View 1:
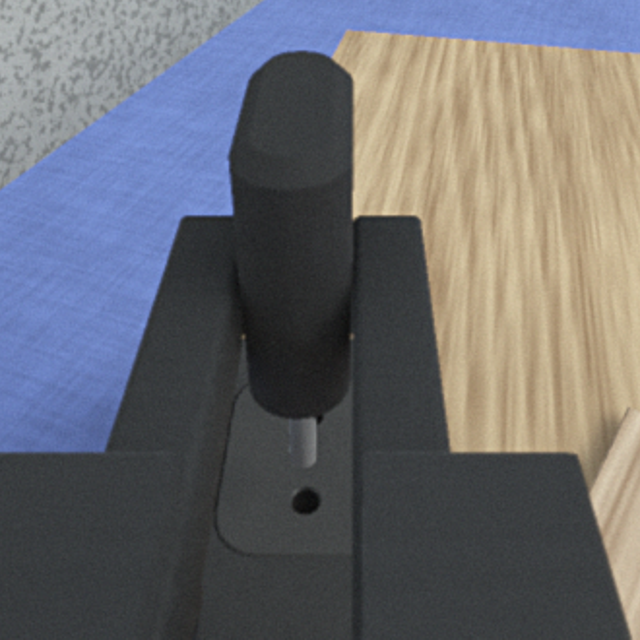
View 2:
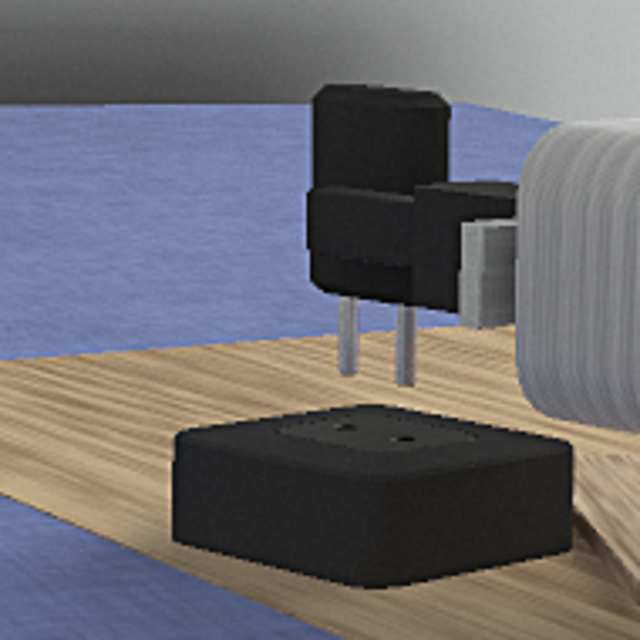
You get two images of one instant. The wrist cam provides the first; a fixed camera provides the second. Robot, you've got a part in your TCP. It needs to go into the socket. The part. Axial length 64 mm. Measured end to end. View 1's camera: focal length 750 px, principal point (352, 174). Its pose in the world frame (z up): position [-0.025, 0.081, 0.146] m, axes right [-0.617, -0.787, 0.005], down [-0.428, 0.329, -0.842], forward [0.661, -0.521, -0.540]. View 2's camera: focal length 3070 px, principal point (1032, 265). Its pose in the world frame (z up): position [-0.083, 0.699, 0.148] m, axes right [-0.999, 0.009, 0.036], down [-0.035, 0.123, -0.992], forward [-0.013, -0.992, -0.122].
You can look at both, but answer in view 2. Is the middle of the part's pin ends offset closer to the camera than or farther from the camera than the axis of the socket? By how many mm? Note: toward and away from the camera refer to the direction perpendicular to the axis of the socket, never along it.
0.2 mm closer

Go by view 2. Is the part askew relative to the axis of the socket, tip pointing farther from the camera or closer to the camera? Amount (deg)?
0 degrees
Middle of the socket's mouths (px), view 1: (308, 455)
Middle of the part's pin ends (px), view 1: (306, 413)
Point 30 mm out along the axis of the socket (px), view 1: (303, 341)
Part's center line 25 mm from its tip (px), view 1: (303, 311)
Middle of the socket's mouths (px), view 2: (375, 433)
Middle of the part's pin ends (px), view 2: (376, 379)
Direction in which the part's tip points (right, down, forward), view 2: [-0.04, 0.99, 0.12]
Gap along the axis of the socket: 12.0 mm
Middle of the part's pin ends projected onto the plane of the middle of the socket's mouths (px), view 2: (376, 433)
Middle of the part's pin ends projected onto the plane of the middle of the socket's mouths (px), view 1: (308, 456)

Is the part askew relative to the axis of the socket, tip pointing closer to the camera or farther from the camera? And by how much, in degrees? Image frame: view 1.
0 degrees
